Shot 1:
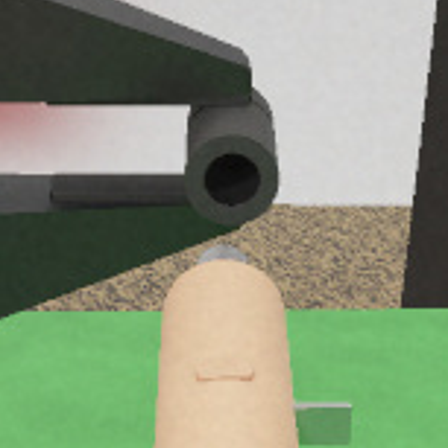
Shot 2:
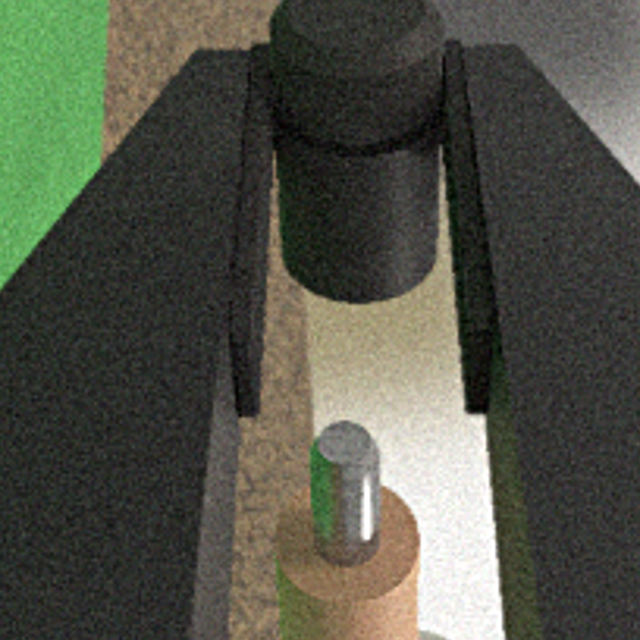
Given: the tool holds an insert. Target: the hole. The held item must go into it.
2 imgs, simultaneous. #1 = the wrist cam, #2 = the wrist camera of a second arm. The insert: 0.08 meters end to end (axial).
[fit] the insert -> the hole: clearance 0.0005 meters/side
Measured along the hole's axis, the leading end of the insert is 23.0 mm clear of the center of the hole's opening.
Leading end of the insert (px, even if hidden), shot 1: (222, 263)
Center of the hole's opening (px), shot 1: (232, 181)
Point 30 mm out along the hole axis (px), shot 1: (234, 276)
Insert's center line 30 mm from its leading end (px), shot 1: (225, 385)
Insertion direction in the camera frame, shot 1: [0.00, -0.60, 0.80]
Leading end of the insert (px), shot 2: (344, 442)
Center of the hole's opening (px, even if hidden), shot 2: (359, 246)
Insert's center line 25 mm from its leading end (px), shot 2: (348, 603)
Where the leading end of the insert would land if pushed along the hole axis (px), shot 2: (339, 258)
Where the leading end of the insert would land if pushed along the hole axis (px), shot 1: (221, 192)

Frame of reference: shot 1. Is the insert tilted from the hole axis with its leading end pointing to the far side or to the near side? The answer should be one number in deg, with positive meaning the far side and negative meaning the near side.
0.0

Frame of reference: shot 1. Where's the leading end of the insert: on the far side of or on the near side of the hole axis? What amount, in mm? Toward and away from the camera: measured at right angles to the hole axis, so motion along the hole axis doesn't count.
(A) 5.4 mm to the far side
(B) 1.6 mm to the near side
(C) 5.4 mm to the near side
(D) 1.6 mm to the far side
D

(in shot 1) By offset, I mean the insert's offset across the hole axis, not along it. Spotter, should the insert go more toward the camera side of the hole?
Yes

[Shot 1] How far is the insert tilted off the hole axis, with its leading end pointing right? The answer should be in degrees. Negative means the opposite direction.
-0.2
